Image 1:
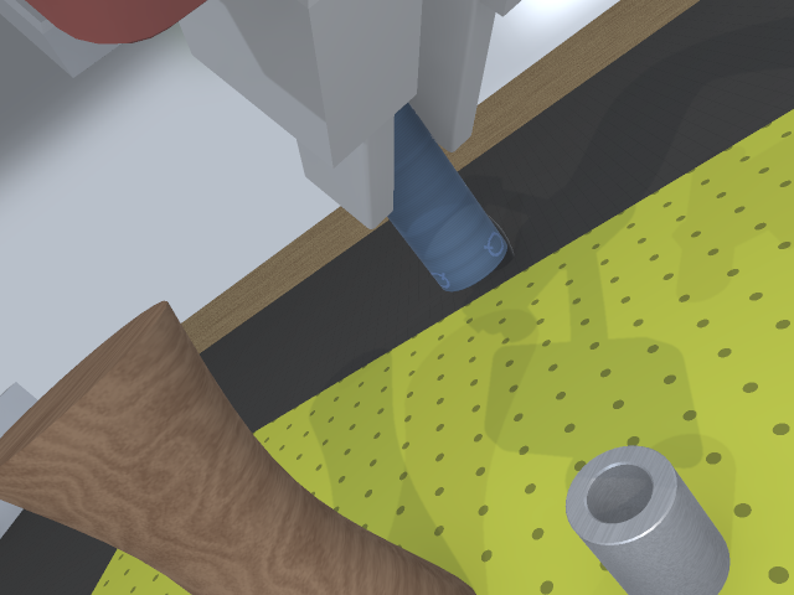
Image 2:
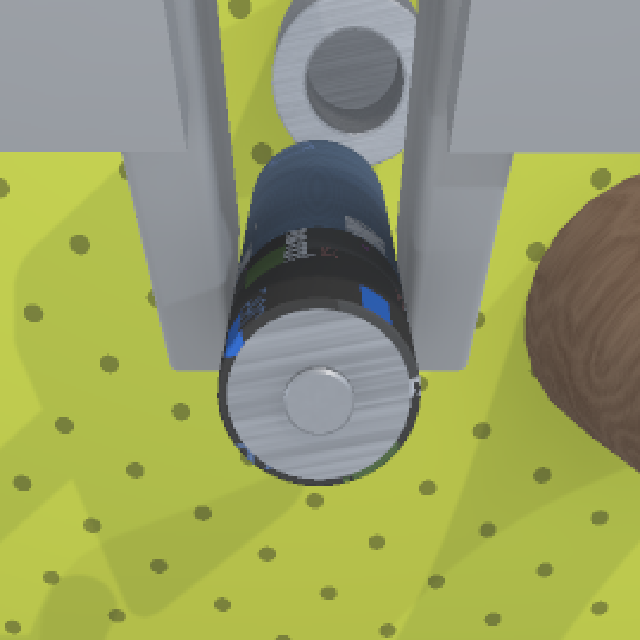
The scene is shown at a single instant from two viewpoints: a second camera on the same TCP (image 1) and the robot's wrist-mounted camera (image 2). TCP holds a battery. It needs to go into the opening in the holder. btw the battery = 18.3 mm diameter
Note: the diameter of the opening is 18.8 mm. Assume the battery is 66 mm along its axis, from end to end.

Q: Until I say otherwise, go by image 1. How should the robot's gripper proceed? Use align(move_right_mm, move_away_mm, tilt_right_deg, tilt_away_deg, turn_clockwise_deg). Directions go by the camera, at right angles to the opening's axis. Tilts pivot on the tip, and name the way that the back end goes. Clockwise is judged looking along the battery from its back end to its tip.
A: align(-5.7, -4.7, -1, 1, 0)

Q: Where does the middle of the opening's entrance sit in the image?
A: (617,491)

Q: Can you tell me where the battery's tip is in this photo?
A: (474,266)

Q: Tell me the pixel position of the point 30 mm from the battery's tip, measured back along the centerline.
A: (399,163)

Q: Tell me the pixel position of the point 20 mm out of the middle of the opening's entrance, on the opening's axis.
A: (581,444)

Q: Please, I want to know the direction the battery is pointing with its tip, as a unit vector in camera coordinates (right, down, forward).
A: [0.59, 0.72, 0.36]

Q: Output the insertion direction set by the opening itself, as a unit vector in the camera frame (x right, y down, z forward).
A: [0.60, 0.72, 0.34]

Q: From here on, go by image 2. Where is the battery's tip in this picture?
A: (318,208)

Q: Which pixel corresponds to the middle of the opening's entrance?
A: (355,83)

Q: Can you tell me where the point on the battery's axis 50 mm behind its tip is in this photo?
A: (318,338)

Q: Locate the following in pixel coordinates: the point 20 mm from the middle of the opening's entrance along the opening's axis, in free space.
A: (358,105)

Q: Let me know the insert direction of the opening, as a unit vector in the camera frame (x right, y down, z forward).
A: [-0.01, -0.55, 0.84]

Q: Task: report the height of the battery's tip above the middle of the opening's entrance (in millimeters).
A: 76.0 mm

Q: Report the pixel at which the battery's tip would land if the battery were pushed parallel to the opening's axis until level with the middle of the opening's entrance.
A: (317,93)

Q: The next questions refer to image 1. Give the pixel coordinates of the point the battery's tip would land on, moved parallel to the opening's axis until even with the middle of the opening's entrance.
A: (626,469)
